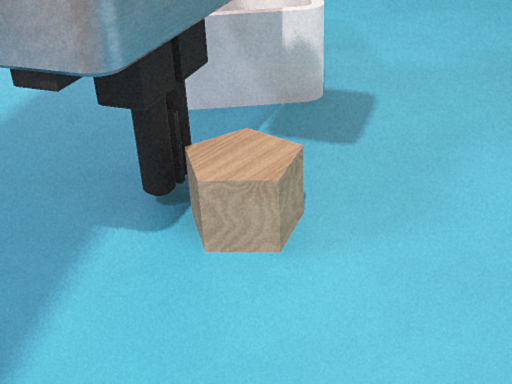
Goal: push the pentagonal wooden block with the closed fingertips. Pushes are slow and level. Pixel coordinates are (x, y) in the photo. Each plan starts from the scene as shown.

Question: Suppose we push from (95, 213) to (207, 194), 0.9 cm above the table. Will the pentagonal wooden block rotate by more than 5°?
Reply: Yes.

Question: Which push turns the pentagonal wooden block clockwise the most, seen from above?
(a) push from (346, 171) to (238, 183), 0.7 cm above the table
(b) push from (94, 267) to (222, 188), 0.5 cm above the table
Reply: (b)

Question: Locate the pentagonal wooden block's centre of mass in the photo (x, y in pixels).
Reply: (244, 190)

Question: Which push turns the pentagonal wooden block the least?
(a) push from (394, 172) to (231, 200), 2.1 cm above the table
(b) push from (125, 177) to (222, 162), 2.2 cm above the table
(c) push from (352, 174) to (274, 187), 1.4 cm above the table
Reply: (c)
